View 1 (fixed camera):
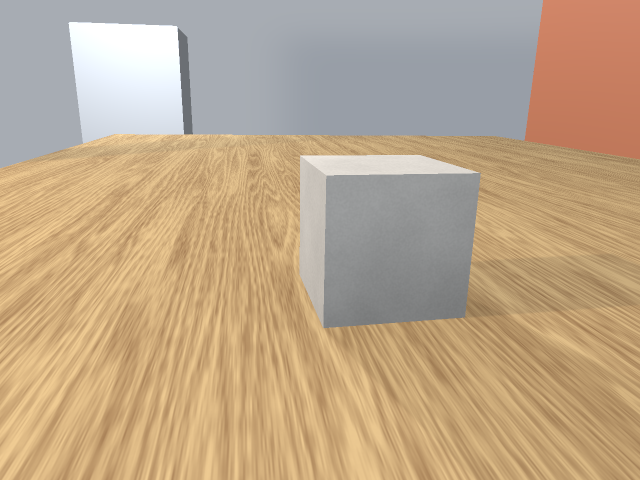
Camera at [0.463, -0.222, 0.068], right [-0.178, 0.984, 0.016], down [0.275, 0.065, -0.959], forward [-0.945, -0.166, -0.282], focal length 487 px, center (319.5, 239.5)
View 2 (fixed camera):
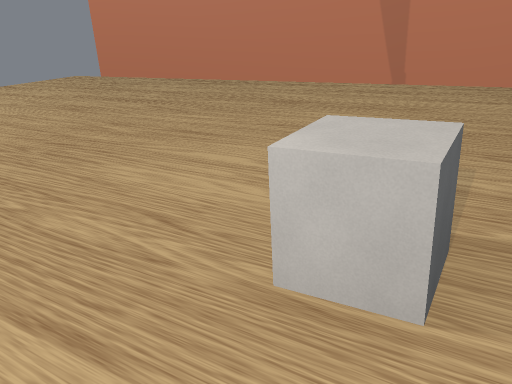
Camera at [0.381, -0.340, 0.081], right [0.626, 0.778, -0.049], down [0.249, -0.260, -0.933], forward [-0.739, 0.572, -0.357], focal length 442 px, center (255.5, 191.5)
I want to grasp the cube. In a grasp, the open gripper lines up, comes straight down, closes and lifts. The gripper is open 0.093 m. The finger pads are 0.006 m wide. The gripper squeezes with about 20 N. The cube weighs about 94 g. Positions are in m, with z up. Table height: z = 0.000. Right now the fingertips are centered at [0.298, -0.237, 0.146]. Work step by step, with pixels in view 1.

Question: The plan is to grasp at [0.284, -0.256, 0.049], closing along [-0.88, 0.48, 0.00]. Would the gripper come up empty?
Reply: Open fingertips: [214, 160] and [381, 142]
Their height above the table: 0.049 m
Way in: clear.
Between the pads: nothing. They close 0.002 m short of it.
Answer: Yes.
